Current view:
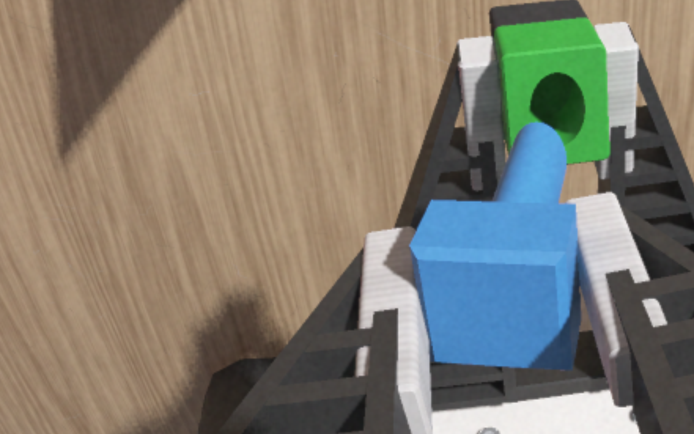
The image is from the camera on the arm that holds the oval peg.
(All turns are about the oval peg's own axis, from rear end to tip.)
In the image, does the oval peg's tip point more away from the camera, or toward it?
away
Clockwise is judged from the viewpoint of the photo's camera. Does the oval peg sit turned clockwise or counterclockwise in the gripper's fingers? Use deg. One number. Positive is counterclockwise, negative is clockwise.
-3.4
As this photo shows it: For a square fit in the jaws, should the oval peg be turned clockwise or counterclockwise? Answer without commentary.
counterclockwise
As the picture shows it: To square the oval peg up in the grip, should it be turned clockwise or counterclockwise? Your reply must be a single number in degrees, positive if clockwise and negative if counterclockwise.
-3.4
